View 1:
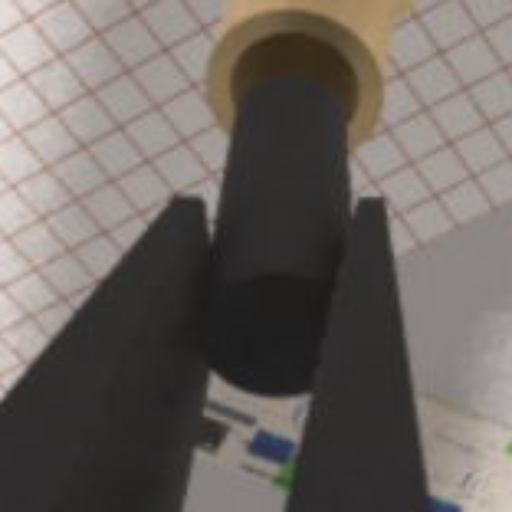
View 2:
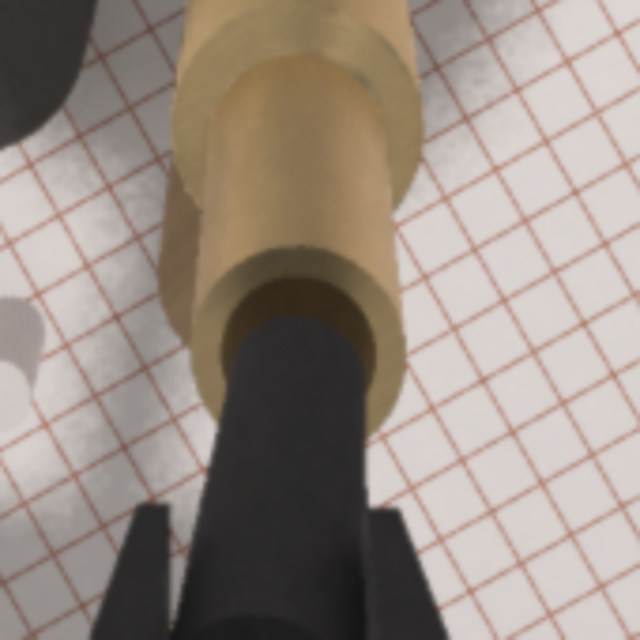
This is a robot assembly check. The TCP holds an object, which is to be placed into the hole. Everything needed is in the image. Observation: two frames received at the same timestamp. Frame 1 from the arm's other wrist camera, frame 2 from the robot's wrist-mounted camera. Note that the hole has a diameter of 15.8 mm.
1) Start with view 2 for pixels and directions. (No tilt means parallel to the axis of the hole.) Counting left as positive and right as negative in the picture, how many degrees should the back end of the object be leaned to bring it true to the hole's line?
-4°

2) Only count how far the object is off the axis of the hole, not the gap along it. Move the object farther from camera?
Yes

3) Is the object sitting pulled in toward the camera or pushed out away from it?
Pulled in toward the camera, 1 mm.
